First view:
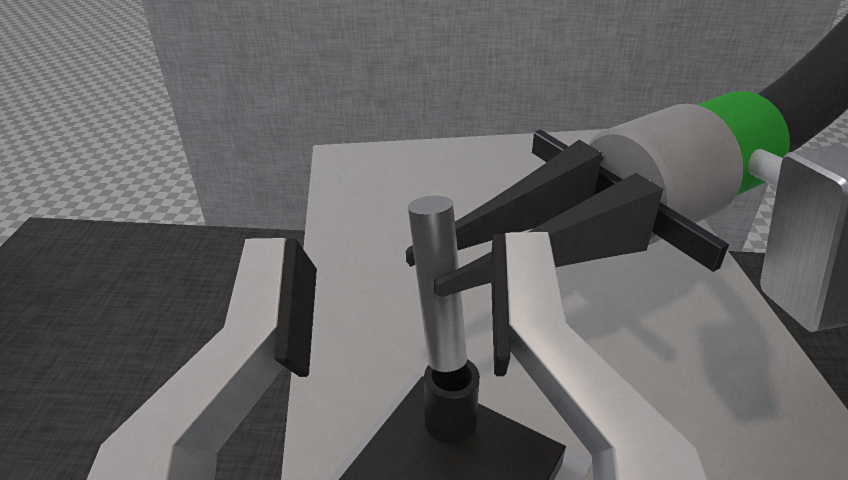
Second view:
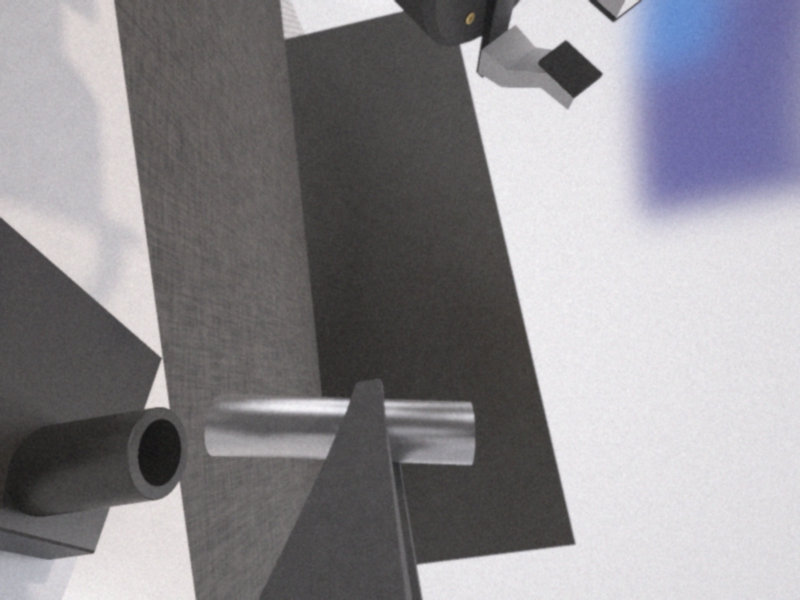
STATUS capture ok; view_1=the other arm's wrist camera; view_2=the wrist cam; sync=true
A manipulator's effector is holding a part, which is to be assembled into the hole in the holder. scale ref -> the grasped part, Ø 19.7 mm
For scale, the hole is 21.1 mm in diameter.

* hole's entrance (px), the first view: [451, 375]
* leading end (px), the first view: [447, 359]
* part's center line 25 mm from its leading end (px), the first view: [442, 316]
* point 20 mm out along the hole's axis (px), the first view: [452, 349]
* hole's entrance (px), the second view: [161, 451]
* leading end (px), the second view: [219, 424]
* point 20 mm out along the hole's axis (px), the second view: [218, 442]
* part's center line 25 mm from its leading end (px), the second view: [294, 426]
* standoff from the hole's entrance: 1.9 cm
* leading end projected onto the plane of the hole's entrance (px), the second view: [165, 432]
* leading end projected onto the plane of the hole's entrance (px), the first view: [446, 383]
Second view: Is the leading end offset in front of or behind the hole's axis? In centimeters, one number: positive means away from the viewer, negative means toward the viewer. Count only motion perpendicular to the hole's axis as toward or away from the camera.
0.2
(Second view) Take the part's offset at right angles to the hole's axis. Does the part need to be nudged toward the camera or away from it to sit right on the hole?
Toward it
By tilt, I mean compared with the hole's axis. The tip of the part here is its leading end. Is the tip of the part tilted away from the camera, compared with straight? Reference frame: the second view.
No
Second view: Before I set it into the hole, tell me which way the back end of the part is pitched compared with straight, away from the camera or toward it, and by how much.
Away from the camera by 6.6°
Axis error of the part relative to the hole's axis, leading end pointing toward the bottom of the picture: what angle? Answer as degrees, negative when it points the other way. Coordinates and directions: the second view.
-10.6
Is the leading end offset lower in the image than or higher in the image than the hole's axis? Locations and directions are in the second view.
higher
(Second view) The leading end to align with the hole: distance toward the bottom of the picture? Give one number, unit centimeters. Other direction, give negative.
0.6
